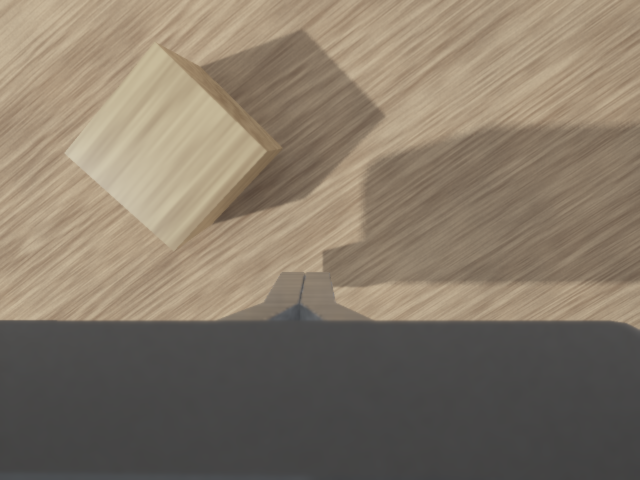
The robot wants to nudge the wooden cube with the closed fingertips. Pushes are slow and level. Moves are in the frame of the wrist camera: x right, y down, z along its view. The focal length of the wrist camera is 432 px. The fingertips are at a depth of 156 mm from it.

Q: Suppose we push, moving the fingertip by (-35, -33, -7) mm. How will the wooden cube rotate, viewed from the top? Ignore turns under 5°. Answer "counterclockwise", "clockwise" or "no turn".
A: clockwise
